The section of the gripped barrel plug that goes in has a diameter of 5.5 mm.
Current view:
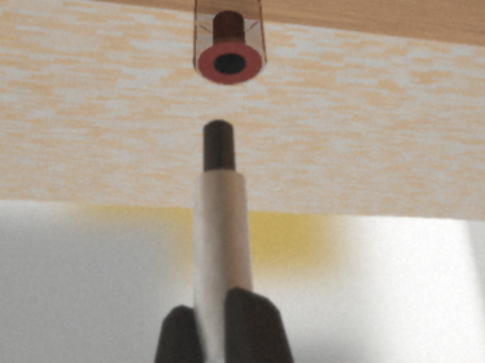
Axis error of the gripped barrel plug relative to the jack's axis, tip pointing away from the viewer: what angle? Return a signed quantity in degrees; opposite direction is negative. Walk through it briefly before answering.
If it were straight, the gripped barrel plug would be seen about 56° from end-on
It's seen about 57° from end-on
Its rear end leans 57 - 56 = 1° away from the viewer, so its tip points toward the viewer
Answer: -1
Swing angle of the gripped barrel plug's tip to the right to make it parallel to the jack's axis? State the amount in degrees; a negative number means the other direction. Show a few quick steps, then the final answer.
Tip at [218, 125]
20 mm back along its center line: [221, 236]
If it were straight, that would be at [219, 235]
The difference has a component of 1.8 px to the right
At about 6.56 px/mm, that's 1.8 / 6.56 = 0.3 mm
Its rear end leans asin(0.3 / 20) = 1° that way, so its tip points to the left
Answer: 1
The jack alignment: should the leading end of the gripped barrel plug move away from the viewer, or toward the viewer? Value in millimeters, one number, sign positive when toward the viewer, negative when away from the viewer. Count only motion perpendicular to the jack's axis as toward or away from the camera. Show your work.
Tip at [218, 125], jack at [229, 63]
Gap along the axis ≈ 10.7 mm
Pushed straight in, it lands at [217, 78]
Its miss has a component of 13.7 px away from the viewer
Scale that way ≈ 3.38 px/mm
Offset = 13.7 / 3.38 = 4.1 mm
Answer: 4.1
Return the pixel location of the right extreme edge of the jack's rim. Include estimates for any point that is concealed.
[246, 63]
